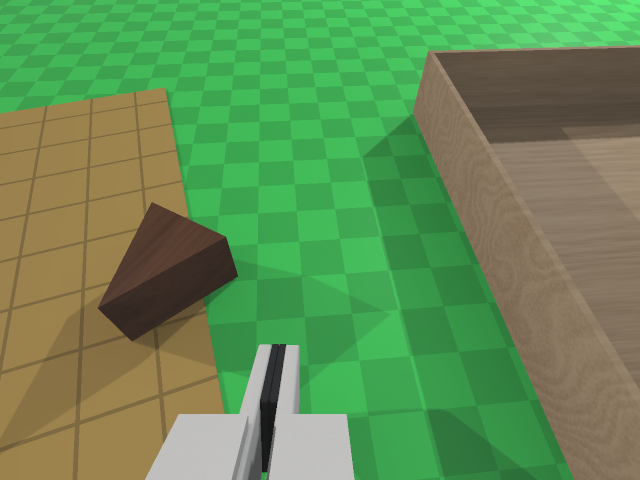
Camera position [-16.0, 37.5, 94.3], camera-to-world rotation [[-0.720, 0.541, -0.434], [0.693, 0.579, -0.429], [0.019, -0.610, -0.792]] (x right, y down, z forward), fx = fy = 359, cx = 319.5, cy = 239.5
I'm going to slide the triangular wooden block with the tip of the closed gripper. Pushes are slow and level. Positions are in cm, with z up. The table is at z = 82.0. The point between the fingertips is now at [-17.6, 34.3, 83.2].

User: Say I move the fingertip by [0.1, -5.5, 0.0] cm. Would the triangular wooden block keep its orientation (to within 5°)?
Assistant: No
